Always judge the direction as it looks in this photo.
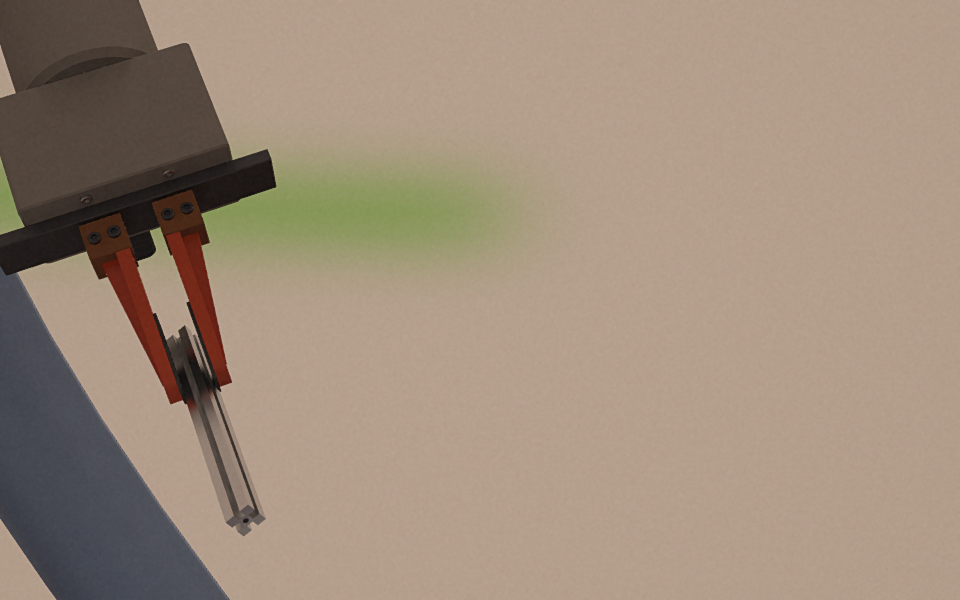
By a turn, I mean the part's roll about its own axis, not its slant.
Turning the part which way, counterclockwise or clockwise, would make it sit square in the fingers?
clockwise
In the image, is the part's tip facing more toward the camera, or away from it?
toward
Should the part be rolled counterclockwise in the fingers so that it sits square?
no
